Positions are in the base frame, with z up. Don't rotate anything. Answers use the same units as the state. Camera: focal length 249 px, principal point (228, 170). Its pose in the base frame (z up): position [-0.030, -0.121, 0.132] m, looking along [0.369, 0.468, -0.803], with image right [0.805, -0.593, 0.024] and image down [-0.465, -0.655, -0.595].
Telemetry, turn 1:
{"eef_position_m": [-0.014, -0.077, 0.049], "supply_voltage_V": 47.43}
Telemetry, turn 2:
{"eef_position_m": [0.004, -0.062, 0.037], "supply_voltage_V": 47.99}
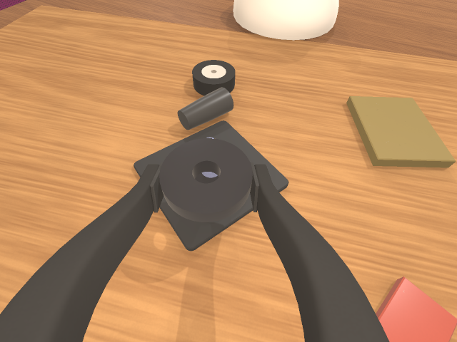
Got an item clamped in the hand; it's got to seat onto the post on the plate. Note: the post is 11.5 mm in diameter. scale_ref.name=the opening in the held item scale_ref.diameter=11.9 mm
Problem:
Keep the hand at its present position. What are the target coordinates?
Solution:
[0.004, -0.062, 0.037]

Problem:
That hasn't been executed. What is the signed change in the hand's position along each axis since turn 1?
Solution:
[0.018, 0.015, -0.012]

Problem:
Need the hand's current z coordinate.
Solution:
0.037 m
